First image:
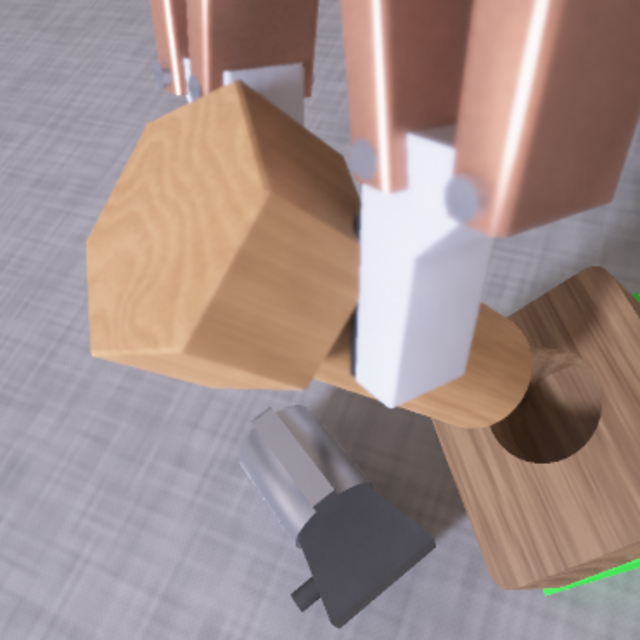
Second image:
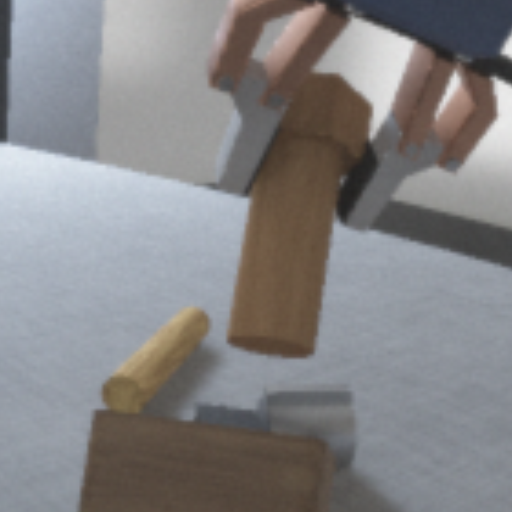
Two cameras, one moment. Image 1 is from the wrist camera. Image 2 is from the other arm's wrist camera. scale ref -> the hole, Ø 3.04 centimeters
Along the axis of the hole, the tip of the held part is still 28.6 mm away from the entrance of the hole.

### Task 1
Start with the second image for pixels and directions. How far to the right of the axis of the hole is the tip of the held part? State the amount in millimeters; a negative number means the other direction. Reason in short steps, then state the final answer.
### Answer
Leading end at (270,347), hole at (243,439)
Gap along the axis ≈ 28.6 mm
Pushed straight in, it lands at (256,441)
Its miss has a component of 13.2 px to the right
Scale that way ≈ 3.39 px/mm
Offset = 13.2 / 3.39 = 3.9 mm
Final answer: 3.9
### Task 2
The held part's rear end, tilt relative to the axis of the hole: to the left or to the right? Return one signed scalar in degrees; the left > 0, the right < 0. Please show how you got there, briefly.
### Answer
Leading end at (270,347)
50 mm back along its center line: (294,194)
If it were straight, that would be at (294,194)
The difference has a component of 0.0 px to the left
At about 3.17 px/mm, that's 0.0 / 3.17 = 0.0 mm
Its rear end leans asin(0.0 / 50) = 0° that way
Final answer: 0
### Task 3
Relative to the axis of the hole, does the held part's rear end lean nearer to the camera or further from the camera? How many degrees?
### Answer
0°
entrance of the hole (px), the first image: (540,403)
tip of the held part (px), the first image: (475,369)
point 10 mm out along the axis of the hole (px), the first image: (523,395)
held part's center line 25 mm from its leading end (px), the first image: (414,340)
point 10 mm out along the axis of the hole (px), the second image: (248,405)
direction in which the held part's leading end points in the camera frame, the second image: [-0.13, 0.98, -0.15]
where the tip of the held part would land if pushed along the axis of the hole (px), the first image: (528,394)
